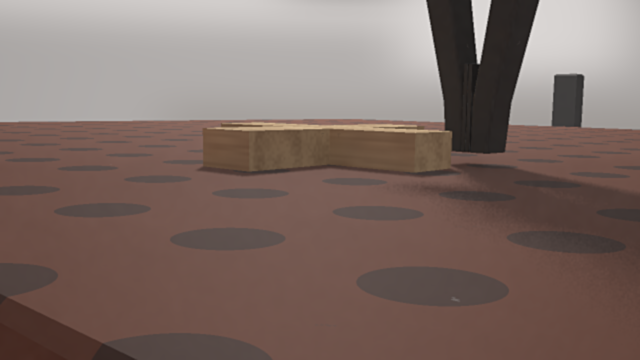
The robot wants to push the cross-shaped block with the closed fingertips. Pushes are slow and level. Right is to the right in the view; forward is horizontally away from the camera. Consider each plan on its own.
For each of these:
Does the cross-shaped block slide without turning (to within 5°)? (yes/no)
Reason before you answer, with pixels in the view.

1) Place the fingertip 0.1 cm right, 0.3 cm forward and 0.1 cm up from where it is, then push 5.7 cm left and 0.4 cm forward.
Center of mass: [326, 143]
Path: [477, 149] to [333, 145]
Looking along the push, its line passes 0.2 cm right of the center of mass.
That leaves almost no lever to turn it.
Answer: yes

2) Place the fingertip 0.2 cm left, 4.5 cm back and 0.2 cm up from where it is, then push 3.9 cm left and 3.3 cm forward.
Center of mass: [326, 143]
Path: [500, 155] to [375, 146]
Looking along the push, its line passes 0.1 cm left of the center of mass.
That leaves almost no lever to turn it.
Answer: yes
